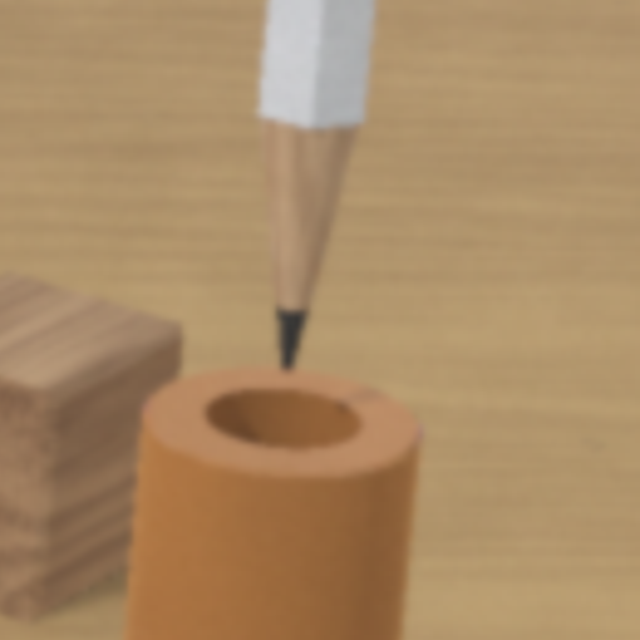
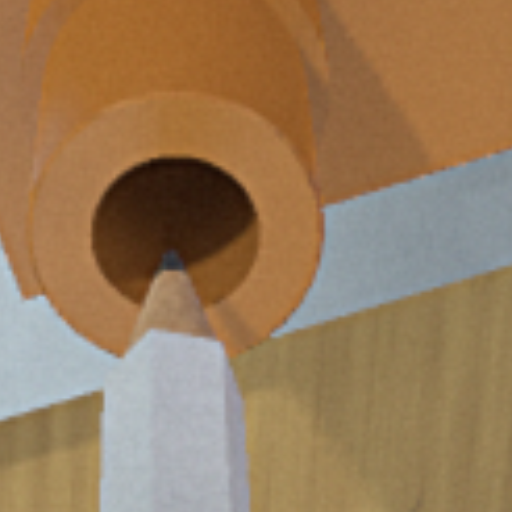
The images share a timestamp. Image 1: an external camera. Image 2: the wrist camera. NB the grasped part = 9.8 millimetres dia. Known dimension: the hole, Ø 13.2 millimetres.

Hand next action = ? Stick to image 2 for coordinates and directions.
It's lined up and straight, so guide it straight in.
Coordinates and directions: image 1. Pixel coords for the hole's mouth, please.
(283, 418)
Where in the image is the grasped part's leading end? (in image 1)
(287, 369)
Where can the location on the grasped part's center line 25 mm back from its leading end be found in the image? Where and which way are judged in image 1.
(314, 78)
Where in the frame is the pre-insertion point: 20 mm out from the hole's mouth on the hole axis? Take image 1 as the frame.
(305, 187)
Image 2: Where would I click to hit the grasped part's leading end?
(171, 256)
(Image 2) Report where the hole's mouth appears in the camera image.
(175, 235)
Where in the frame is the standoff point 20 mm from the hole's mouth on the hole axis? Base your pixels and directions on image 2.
(176, 348)
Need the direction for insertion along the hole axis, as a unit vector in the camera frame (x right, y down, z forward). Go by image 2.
[0.00, -0.53, 0.85]
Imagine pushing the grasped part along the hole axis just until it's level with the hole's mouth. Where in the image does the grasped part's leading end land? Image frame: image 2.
(171, 233)
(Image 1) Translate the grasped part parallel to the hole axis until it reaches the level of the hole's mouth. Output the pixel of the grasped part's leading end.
(282, 419)
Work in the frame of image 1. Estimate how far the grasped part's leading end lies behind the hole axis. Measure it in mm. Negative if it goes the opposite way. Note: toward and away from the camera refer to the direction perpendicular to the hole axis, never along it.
0
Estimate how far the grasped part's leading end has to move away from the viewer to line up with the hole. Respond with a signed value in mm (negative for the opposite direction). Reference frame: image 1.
0
